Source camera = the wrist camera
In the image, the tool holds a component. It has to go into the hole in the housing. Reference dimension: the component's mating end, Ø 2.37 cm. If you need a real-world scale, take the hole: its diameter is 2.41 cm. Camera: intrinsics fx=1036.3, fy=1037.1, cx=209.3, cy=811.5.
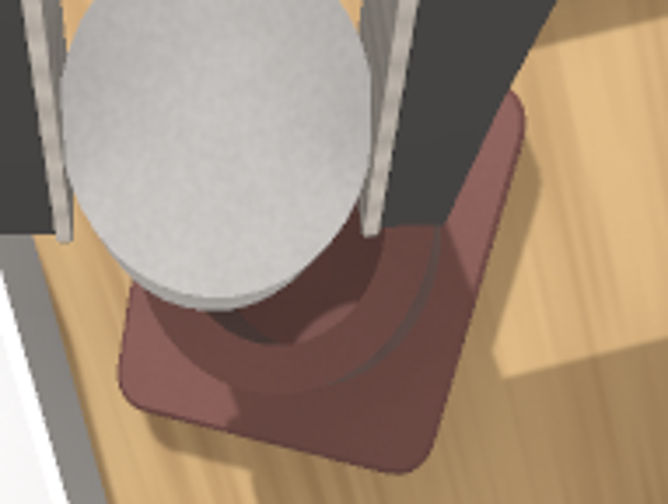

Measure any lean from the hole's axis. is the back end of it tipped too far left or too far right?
right

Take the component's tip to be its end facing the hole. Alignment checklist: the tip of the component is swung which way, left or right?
left

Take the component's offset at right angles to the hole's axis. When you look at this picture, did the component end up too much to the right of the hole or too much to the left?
left

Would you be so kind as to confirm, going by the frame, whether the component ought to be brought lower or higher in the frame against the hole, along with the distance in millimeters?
Lower, 1.3 mm

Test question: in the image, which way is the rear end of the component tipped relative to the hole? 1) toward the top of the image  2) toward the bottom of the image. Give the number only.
1
